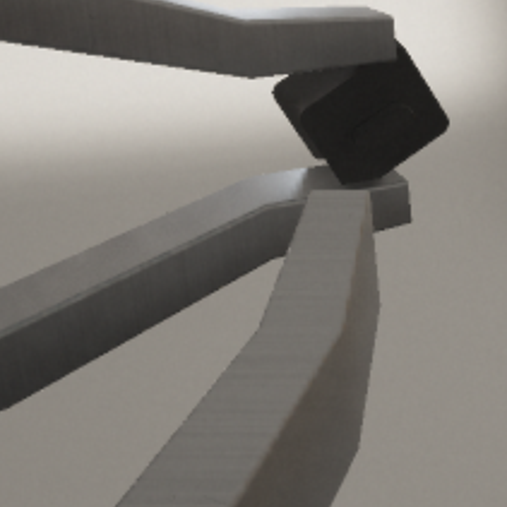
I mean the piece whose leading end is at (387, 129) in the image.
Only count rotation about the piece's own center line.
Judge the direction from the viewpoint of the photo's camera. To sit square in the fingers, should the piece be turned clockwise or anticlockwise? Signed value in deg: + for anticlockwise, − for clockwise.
-27.0
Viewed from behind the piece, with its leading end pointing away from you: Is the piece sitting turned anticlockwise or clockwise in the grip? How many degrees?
27.0 degrees clockwise
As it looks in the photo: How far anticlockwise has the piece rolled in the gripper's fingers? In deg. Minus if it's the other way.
+27.0
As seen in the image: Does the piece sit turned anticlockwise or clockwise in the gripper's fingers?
Anticlockwise
